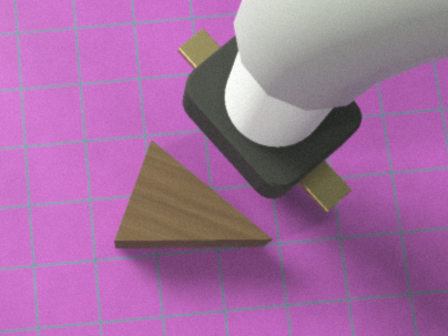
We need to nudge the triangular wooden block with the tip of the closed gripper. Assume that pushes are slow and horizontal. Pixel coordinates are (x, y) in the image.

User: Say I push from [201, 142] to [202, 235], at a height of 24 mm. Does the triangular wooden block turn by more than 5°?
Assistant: Yes.
